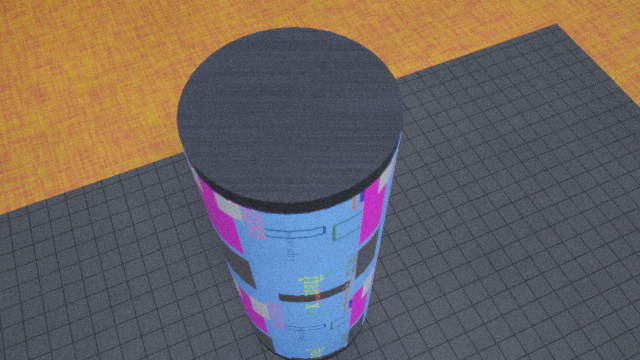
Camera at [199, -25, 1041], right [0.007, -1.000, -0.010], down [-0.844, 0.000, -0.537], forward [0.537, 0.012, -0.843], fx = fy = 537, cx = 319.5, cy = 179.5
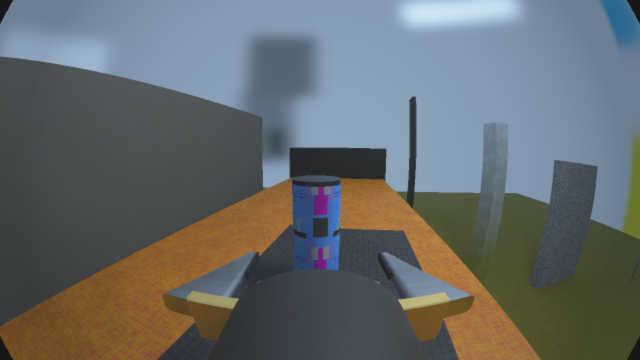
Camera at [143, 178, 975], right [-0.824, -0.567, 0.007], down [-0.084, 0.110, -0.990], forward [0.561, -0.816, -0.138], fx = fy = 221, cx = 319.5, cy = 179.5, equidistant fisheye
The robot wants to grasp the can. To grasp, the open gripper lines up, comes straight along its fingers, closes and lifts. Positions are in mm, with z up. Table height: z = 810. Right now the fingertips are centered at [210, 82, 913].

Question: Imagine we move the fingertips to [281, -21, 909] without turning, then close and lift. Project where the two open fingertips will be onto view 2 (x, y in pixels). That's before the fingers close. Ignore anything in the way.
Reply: [287, 208] and [350, 208]

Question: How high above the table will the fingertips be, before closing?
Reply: 99 mm

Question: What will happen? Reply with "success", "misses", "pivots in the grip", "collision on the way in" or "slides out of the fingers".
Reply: success

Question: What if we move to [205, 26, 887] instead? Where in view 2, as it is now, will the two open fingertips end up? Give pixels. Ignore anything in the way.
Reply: [319, 261] and [402, 257]

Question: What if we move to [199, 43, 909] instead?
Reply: [312, 245] and [408, 242]

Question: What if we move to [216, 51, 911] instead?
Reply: [287, 241] and [384, 240]

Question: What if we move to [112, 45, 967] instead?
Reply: [456, 171] and [535, 174]

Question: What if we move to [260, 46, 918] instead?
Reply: [252, 217] and [335, 218]

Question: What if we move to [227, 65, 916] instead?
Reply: [261, 236] and [363, 237]

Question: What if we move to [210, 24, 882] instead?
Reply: [315, 263] and [397, 260]

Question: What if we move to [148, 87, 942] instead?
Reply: [350, 237] and [492, 226]
